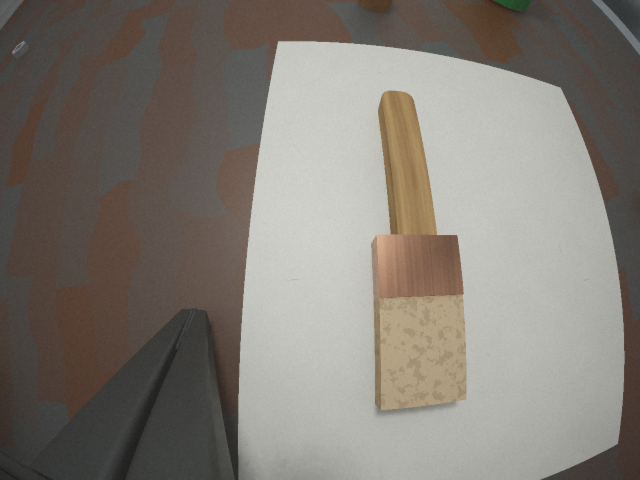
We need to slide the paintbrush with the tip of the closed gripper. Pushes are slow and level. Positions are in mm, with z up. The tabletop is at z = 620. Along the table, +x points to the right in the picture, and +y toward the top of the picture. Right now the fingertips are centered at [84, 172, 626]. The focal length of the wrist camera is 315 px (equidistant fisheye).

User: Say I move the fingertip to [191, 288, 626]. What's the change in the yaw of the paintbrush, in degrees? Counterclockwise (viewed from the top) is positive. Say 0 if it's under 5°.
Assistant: -18
